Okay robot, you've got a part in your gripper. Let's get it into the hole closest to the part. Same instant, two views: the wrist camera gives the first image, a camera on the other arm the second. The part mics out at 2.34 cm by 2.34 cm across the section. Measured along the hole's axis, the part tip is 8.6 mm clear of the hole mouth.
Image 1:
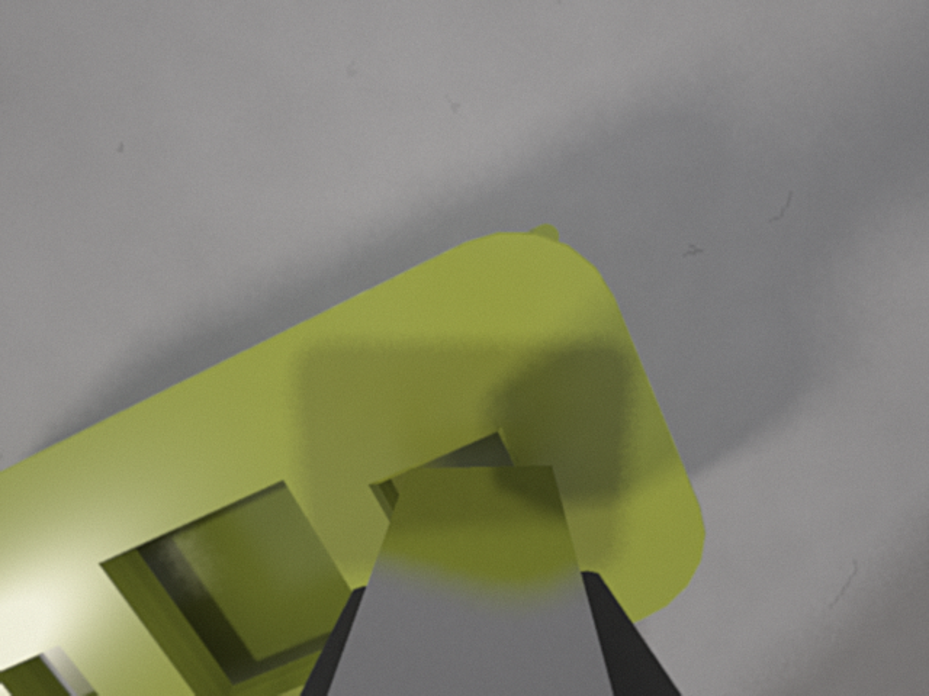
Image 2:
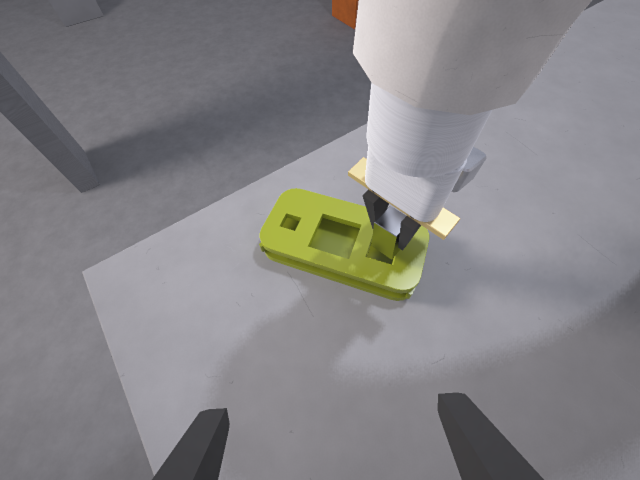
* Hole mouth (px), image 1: (465, 516)
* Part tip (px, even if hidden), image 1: (483, 527)
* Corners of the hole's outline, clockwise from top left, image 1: (376, 487), (498, 433), (552, 544), (435, 591)
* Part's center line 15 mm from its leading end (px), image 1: (481, 597)
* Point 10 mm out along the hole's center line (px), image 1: (464, 550)
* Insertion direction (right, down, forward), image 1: [0.02, -0.21, 0.98]
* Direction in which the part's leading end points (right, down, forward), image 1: [0.06, -0.24, 0.97]
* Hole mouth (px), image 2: (382, 249)
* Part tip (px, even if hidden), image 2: (388, 244)
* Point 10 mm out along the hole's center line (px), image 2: (384, 244)
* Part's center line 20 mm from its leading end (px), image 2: (390, 233)
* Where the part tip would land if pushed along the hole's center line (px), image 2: (387, 249)
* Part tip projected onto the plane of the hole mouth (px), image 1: (482, 499)

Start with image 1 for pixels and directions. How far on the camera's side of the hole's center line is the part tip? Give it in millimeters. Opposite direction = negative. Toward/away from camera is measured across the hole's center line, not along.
3

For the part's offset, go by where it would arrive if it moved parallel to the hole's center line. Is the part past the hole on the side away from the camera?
No

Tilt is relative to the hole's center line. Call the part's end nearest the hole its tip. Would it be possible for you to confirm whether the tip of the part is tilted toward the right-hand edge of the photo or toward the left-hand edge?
It is tilted toward the right-hand edge.

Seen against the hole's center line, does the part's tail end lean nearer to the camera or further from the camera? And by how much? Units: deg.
2 deg further

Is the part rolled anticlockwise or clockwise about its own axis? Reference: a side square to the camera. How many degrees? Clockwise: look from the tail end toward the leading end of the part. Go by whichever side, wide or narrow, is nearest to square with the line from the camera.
4 deg anticlockwise

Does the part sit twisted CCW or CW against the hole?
It sits twisted 22° CW.

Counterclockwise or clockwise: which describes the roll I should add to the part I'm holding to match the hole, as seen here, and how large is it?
Counterclockwise, 22°.
